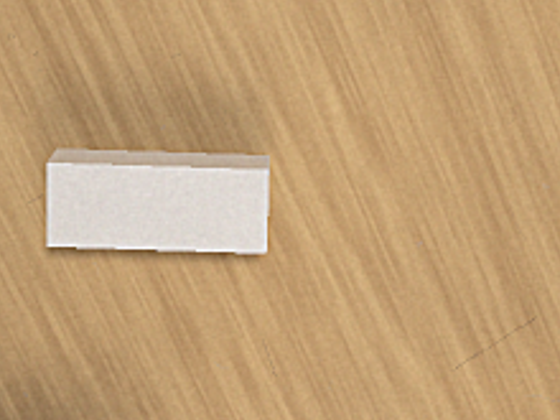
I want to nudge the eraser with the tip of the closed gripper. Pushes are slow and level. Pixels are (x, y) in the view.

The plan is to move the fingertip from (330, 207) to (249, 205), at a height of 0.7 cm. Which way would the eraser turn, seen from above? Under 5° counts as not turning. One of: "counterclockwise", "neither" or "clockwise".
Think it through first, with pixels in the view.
In the view, it goes mostly left.
The center of mass is at (160, 200).
The push's line passes through the center of mass.
Pushing left, through the center of mass, slides it with almost no turn.
Answer: neither
